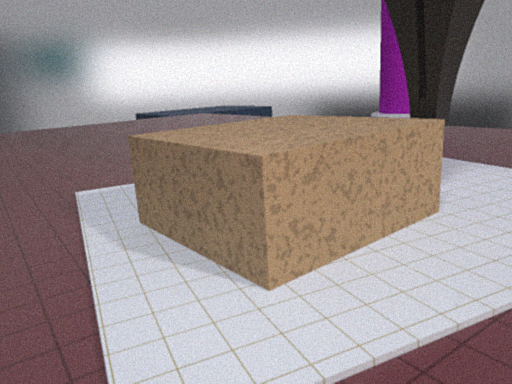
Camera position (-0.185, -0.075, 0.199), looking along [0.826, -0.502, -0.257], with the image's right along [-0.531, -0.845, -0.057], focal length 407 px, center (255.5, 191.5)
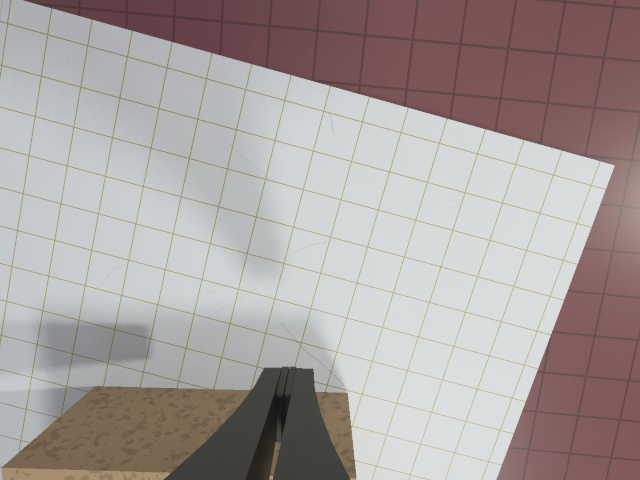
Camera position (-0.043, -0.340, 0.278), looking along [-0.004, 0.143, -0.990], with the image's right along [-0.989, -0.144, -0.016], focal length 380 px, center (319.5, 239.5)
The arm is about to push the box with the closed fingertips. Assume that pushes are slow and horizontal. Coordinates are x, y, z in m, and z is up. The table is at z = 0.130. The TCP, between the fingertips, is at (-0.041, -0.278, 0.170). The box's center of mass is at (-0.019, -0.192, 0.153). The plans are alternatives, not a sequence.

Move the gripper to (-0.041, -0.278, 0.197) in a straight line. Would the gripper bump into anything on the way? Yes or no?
No

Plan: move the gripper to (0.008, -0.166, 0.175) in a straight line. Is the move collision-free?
No.

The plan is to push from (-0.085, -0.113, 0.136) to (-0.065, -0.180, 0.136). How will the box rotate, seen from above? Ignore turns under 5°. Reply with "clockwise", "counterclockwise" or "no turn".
counterclockwise

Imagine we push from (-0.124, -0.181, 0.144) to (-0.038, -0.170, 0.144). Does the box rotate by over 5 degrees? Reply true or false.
true

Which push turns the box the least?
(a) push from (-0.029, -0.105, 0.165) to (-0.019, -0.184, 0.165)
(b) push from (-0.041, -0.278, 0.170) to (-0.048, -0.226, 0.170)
(a)

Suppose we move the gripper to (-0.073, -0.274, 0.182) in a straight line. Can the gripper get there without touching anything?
Yes.

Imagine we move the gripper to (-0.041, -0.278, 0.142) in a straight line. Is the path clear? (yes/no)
yes

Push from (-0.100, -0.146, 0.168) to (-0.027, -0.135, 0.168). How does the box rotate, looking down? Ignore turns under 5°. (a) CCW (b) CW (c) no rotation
b

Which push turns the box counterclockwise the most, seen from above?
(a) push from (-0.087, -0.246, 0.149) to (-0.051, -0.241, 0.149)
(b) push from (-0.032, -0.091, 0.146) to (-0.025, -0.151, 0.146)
(a)

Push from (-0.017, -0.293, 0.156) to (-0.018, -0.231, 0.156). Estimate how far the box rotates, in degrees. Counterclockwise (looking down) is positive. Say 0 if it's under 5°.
0
